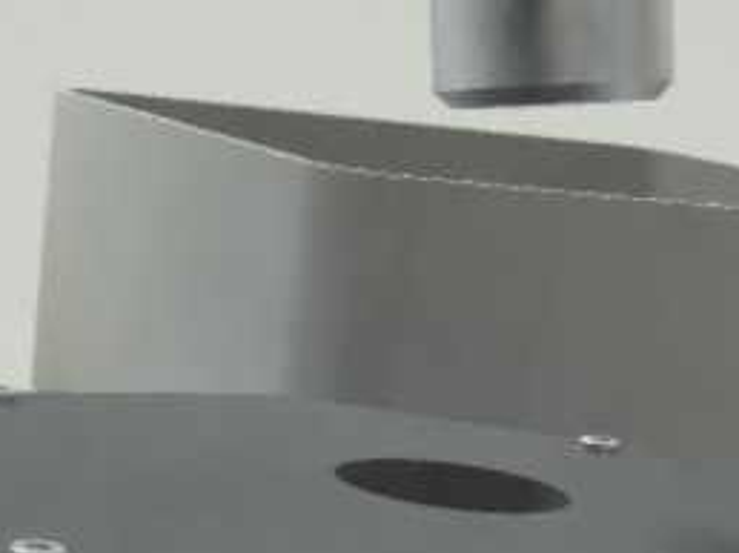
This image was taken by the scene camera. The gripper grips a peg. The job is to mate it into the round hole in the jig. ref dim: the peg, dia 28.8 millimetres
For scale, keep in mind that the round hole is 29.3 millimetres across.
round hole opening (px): (452, 485)
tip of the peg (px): (553, 104)
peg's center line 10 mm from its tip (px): (551, 17)
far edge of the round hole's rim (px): (456, 463)
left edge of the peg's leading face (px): (450, 109)
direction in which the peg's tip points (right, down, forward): [0.05, 0.97, 0.23]
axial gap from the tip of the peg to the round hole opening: 46 mm
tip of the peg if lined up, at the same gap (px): (503, 99)
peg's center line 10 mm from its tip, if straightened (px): (565, 18)
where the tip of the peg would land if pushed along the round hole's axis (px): (501, 480)

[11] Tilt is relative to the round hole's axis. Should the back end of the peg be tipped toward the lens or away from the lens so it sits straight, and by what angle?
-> Toward the lens, 2°

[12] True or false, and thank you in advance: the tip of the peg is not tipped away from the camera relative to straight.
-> True

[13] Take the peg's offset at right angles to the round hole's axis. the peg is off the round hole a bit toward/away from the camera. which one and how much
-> away, 7 mm

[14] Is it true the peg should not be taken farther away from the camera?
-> Yes

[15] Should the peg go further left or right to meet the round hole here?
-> left

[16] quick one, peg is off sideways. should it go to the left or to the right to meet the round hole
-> to the left

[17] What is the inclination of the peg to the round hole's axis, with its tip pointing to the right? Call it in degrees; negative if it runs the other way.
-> 10

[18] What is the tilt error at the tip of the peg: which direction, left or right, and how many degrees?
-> Right, 10°
